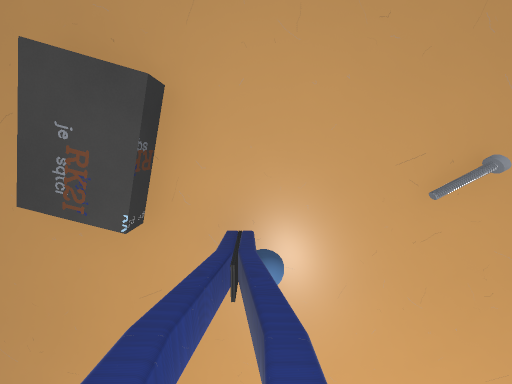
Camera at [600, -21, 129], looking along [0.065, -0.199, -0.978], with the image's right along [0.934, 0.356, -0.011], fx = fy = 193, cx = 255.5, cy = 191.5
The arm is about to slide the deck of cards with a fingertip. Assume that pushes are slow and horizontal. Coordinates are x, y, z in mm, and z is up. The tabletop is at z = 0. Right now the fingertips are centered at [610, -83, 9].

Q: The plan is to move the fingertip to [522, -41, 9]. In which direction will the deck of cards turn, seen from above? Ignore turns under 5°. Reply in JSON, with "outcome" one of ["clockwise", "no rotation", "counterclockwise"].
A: {"outcome": "counterclockwise"}
